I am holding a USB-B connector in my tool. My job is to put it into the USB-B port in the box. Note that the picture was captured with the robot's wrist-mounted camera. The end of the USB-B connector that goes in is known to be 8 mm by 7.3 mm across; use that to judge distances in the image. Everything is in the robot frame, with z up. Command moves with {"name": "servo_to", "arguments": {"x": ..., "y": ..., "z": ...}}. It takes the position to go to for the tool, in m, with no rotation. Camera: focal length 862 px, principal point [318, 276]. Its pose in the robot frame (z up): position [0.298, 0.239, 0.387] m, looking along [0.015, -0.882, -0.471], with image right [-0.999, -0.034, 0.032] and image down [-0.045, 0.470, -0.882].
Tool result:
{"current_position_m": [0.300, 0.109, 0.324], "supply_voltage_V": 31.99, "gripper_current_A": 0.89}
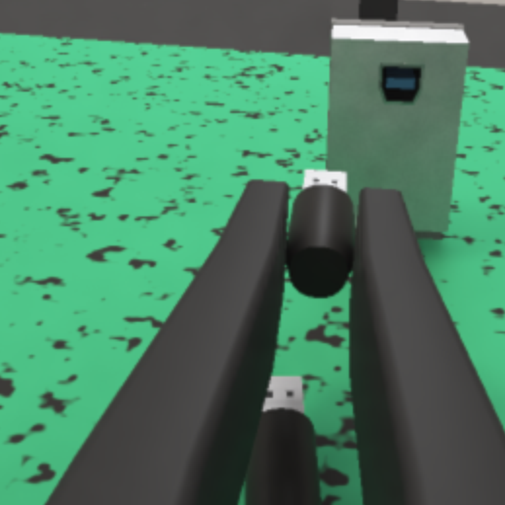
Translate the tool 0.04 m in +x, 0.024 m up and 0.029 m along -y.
{"name": "servo_to", "arguments": {"x": 0.340, "y": 0.080, "z": 0.348}}
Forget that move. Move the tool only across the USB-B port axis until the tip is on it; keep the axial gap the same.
{"name": "servo_to", "arguments": {"x": 0.284, "y": 0.109, "z": 0.336}}
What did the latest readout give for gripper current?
0.89 A
